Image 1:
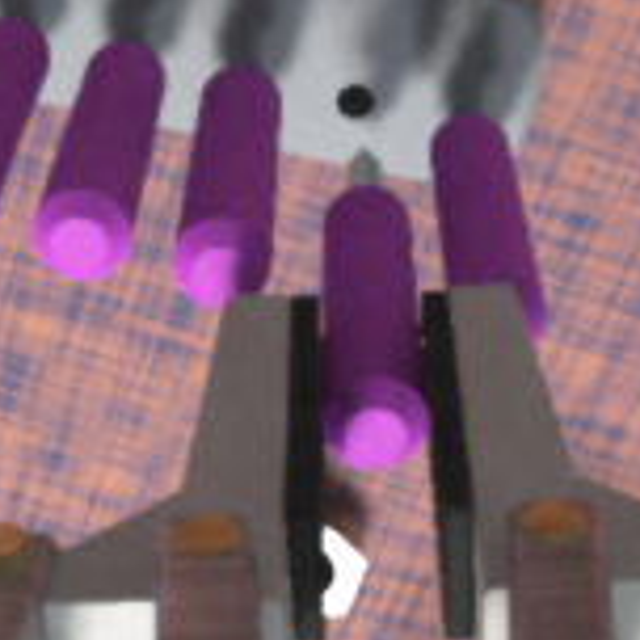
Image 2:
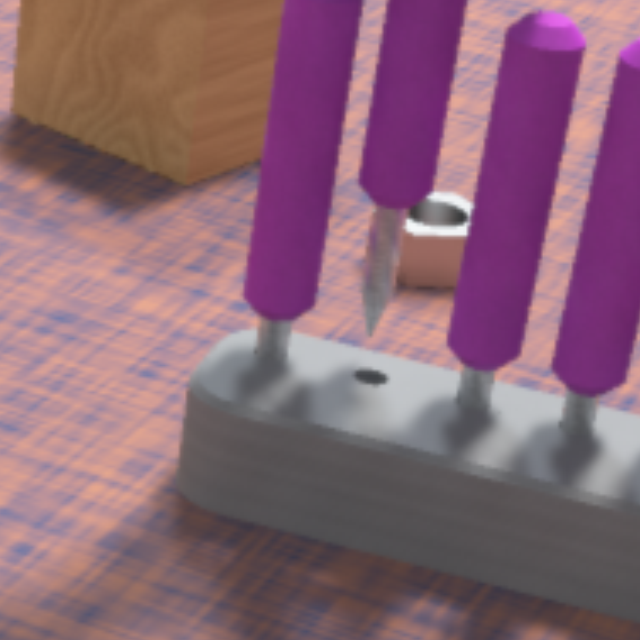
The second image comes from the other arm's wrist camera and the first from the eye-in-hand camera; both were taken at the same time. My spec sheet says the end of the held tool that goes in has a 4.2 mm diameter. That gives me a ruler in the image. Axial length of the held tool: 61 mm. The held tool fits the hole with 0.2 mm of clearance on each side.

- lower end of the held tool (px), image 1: [363, 148]
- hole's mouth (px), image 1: [355, 102]
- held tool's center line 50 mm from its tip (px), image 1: [373, 370]
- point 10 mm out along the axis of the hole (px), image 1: [356, 135]
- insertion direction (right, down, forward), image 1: [-0.05, -0.41, 0.91]
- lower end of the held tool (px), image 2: [369, 335]
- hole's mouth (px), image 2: [370, 376]
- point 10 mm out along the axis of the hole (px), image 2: [383, 303]
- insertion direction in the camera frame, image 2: [-0.09, 0.80, 0.59]
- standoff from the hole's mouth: 3.5 mm
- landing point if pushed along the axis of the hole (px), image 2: [365, 361]
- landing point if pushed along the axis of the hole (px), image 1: [363, 136]

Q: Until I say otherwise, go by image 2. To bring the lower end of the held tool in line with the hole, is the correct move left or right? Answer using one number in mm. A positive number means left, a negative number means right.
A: -1.1

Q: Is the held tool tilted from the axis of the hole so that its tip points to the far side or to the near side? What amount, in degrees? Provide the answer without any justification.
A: 0°

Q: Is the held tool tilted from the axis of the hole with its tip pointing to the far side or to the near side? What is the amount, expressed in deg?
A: 0°

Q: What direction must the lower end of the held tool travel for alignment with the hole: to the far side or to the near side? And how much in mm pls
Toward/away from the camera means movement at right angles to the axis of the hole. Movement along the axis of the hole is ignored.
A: near side, 4.4 mm

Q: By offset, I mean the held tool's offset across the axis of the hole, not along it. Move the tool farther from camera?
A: No
